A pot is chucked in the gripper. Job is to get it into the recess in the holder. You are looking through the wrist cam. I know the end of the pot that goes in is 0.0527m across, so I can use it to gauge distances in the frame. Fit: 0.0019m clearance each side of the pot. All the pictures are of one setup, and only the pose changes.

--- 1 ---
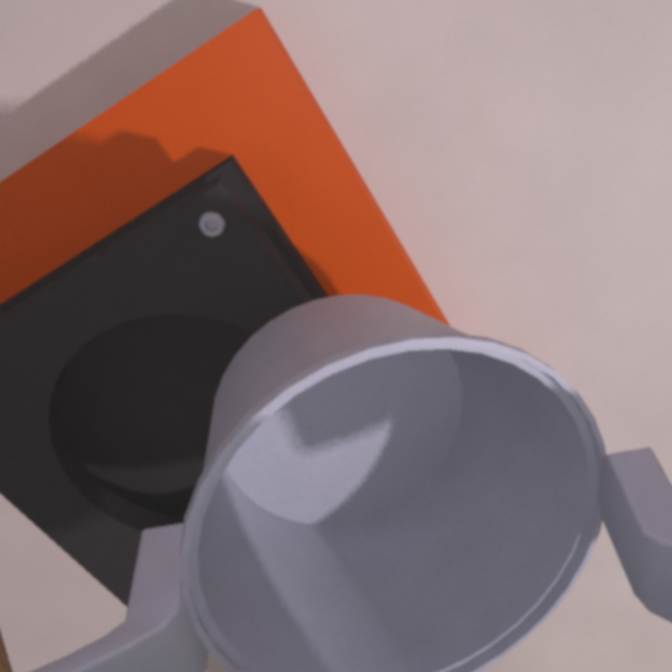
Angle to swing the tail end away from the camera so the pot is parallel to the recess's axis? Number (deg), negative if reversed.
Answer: 4
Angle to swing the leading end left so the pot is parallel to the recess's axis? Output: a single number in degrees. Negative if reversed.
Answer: -12
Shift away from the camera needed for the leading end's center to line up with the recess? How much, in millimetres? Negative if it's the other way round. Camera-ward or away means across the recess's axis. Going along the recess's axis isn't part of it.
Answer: 13.9
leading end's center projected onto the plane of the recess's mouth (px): [344, 398]
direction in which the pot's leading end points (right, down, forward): [-0.33, -0.45, 0.83]

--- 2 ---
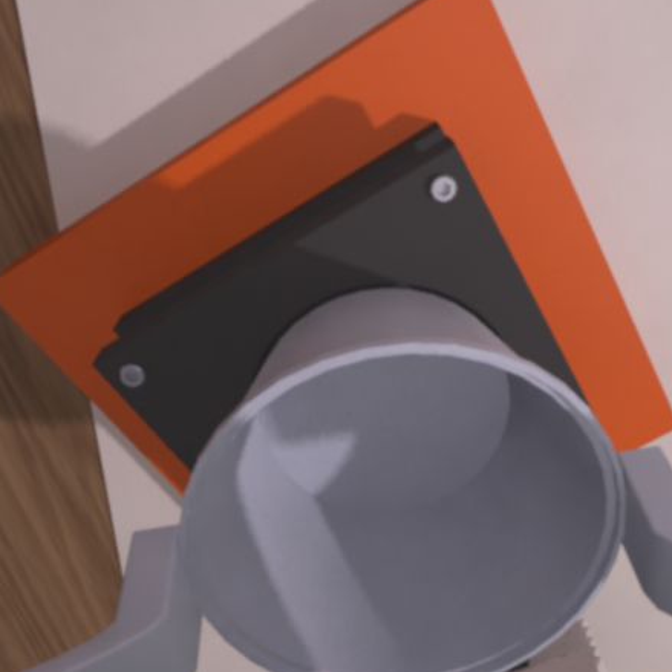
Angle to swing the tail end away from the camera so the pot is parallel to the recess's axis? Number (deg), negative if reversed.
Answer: 0
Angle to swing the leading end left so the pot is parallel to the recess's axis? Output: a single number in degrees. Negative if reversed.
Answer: 0
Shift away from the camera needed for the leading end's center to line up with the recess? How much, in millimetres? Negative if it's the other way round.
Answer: 1.5
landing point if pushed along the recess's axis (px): [386, 405]
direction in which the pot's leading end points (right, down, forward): [-0.11, -0.49, 0.86]

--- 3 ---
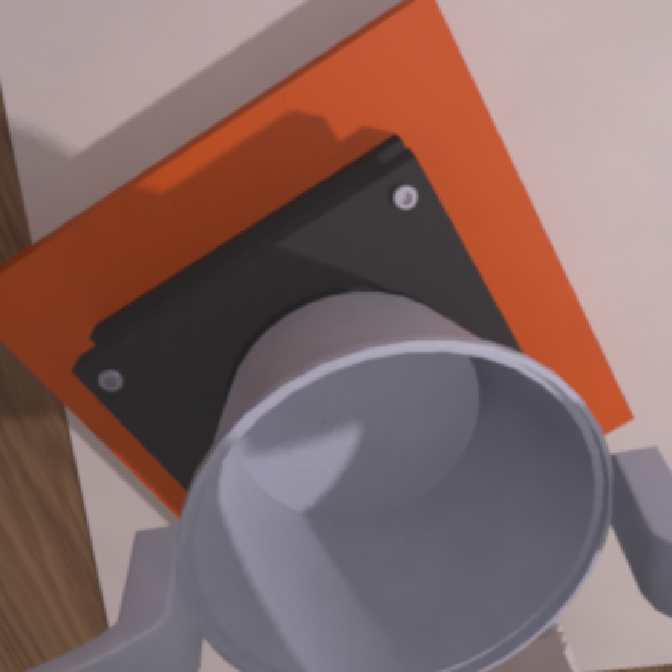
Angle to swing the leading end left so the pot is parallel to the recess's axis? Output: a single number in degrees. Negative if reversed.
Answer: -5
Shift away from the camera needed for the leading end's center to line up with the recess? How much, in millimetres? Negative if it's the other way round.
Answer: 4.3
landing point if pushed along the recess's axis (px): [355, 392]
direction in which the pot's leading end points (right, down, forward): [-0.25, -0.47, 0.85]

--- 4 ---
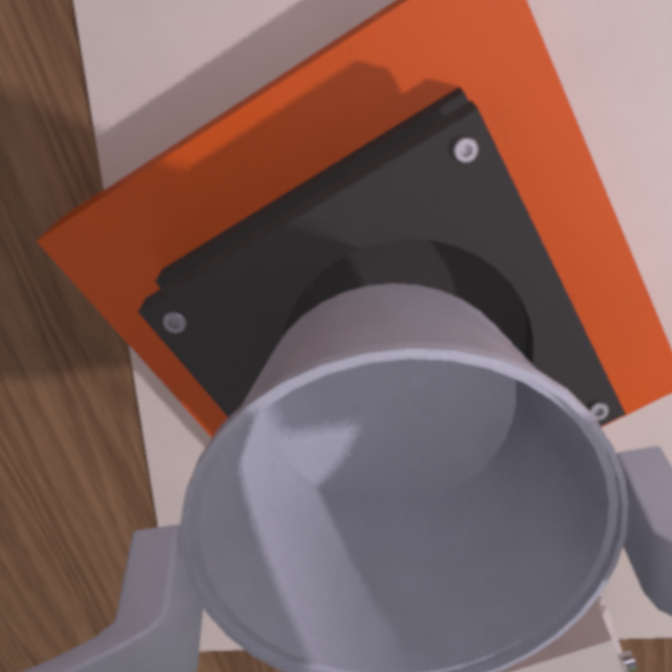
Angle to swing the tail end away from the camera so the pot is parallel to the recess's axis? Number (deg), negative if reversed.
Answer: 0
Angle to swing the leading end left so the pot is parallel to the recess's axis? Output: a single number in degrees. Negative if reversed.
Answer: 0
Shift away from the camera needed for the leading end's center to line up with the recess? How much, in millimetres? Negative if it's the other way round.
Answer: -0.4
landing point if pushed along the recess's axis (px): [388, 366]
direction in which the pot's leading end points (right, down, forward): [-0.09, -0.53, 0.85]
